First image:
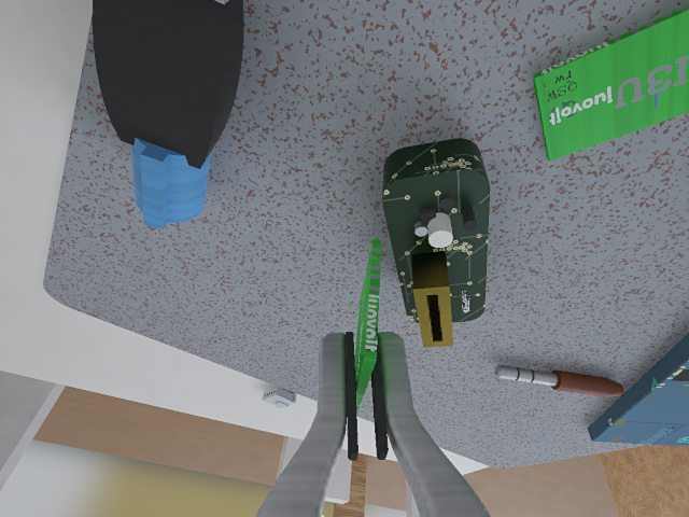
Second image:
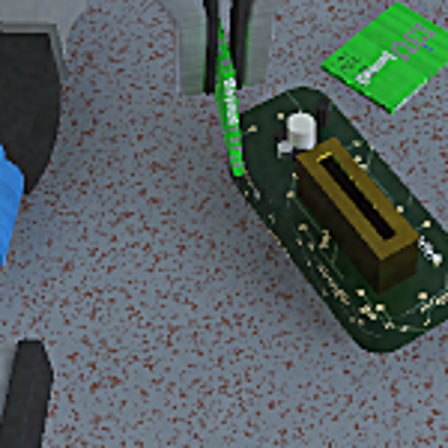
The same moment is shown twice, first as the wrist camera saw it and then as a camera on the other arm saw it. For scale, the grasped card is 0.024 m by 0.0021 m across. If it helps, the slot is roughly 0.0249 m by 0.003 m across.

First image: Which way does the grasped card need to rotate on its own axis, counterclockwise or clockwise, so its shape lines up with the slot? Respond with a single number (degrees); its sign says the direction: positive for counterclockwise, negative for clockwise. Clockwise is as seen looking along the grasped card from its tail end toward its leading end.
20
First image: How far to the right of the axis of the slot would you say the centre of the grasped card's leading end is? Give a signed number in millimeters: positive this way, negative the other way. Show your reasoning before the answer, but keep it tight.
Leading end at [369, 271], slot at [434, 320]
Gap along the axis ≈ 2.4 mm
Pushed straight in, it lands at [370, 265]
Its miss has a component of 63.2 px left
Scale that way ≈ 3.53 px/mm
Offset = 63.2 / 3.53 = 17.9 mm
=> -17.9
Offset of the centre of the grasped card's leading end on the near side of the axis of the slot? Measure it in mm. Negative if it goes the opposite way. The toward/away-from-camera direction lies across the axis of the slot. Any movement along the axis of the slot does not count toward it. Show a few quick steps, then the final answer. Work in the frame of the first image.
The first image: leading end at [369, 271], slot at [434, 320]
The second image: leading end at [228, 133], slot at [356, 195]
Let g be the gap along the axis, d the offset away from the first image's camera, and s the offset to the right in the first image
s ≈ -17.9 mm
In the first image it looks -13.3 mm out along the axis: 0.83 g + 0.56 d + 0.05 s = -13.3
In the second image it looks 11.9 mm out along the axis: 0.59 g - 0.7 d + 0.41 s = 11.9
Solving: g = 2.3 mm, d = -25.6 mm
=> 25.6
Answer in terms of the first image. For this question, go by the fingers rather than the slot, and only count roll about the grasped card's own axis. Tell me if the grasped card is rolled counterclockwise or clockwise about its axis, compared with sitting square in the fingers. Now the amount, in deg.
6° clockwise
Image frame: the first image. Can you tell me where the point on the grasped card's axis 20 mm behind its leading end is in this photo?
[365, 337]
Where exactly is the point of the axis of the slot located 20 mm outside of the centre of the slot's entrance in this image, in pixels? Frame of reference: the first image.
[439, 381]
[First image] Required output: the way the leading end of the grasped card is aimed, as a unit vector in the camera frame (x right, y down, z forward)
[0.09, -0.74, 0.67]
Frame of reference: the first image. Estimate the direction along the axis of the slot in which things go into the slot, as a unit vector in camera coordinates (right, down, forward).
[0.09, -0.75, 0.66]
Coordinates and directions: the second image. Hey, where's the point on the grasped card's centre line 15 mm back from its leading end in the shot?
[223, 86]
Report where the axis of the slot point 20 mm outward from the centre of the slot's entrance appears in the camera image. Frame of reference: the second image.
[359, 135]
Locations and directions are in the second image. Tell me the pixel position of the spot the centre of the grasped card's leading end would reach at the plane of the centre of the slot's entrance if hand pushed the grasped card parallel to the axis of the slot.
[229, 140]
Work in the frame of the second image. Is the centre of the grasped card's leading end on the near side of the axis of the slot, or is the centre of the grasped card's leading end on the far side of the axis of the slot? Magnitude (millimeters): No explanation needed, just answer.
15.7 mm to the far side
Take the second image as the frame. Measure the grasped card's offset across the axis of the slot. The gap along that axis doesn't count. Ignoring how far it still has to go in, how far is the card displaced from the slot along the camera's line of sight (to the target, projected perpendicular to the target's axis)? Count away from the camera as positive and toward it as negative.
+15.7 mm
